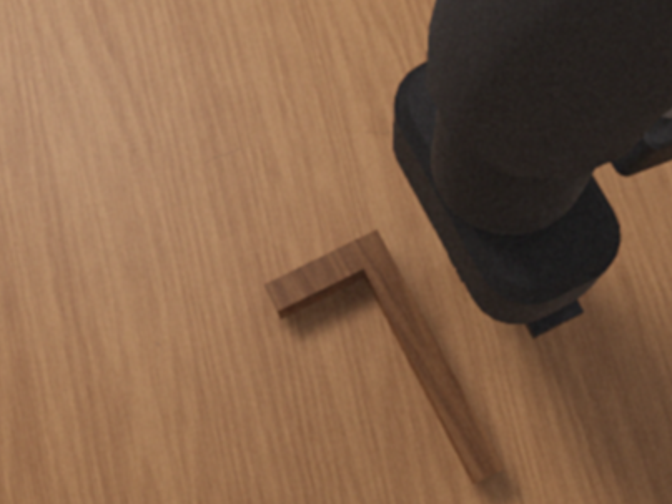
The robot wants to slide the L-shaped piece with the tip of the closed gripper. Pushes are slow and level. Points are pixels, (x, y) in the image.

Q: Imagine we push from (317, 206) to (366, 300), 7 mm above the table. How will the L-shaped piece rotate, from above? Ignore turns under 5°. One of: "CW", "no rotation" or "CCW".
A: no rotation
